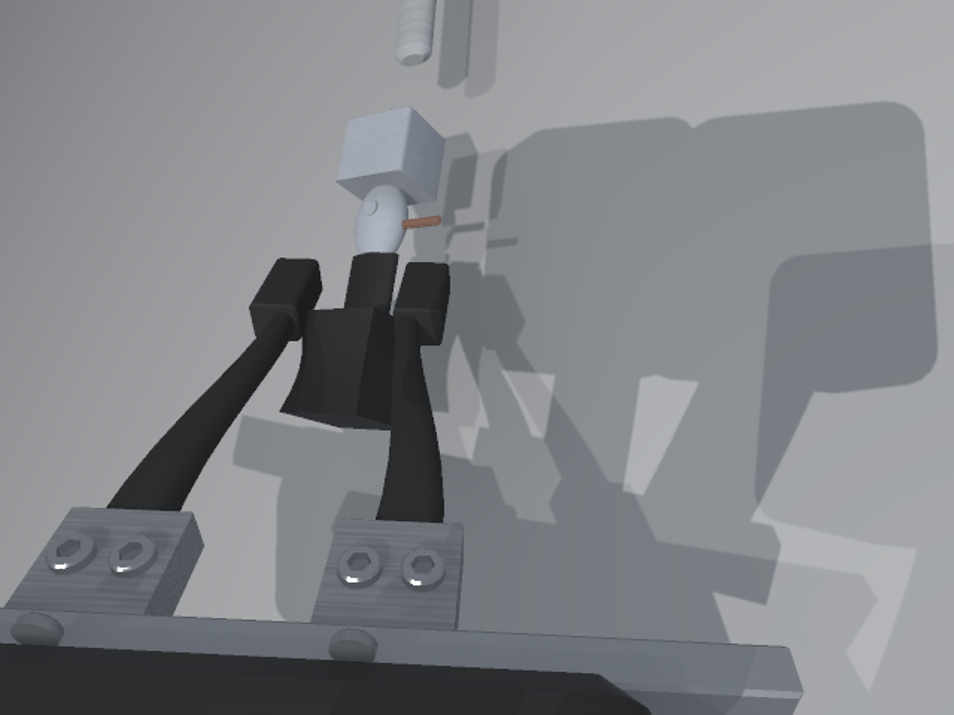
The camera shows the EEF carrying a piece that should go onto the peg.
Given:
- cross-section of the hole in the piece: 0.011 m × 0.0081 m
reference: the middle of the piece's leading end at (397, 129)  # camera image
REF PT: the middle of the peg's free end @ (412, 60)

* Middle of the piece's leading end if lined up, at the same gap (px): (404, 139)
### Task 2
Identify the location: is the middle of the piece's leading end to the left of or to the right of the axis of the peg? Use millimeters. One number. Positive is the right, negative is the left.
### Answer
-1.9
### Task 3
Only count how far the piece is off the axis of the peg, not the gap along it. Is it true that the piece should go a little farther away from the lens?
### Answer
Yes
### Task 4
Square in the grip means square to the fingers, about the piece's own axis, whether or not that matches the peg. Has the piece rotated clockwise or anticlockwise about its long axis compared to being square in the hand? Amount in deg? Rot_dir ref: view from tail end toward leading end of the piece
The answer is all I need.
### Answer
28° anticlockwise
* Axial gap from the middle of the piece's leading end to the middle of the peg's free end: 21.9 mm
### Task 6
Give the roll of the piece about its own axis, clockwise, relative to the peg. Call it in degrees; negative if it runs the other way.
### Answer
5
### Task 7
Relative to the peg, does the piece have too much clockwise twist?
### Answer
Yes.
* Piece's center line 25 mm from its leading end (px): (379, 231)
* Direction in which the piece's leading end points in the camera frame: [0.12, -0.96, 0.25]
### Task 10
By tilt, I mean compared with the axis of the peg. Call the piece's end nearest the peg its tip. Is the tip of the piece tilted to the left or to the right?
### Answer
The tip is tilted to the right.
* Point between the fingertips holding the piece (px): (364, 276)
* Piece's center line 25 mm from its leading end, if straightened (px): (387, 229)
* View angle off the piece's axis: 60°
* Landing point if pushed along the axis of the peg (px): (405, 49)
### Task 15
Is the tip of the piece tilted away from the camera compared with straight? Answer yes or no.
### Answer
no
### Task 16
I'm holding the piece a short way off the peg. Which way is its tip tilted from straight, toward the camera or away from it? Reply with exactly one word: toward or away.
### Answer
toward
